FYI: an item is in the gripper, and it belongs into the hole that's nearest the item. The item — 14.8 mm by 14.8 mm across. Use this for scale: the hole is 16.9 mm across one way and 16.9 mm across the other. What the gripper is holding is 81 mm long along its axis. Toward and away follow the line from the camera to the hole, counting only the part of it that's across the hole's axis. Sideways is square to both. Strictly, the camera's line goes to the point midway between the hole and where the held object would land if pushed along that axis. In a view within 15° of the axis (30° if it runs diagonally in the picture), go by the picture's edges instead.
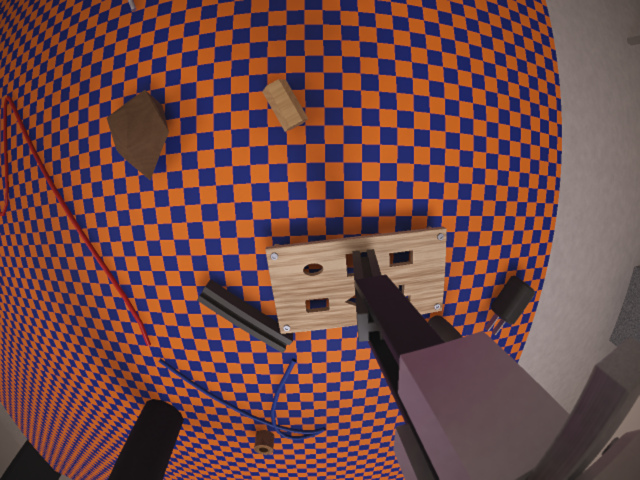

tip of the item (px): (363, 260)
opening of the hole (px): (358, 264)
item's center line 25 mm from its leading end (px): (366, 274)
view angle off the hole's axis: 23 degrees
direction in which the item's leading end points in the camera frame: [0.08, -0.29, 0.95]
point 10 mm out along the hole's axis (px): (361, 269)
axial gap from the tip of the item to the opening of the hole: 2.1 mm
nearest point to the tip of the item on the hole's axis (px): (358, 265)
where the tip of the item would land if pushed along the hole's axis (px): (363, 259)
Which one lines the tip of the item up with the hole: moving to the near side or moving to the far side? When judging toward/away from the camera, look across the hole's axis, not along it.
far side
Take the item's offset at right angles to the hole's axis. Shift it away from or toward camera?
Away
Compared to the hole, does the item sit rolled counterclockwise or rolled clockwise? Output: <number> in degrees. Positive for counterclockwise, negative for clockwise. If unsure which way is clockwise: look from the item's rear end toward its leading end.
1
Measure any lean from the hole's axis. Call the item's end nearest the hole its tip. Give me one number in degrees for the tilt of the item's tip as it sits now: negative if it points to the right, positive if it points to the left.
-7°
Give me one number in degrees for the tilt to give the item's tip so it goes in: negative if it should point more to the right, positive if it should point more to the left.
+7°
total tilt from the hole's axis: 8 degrees
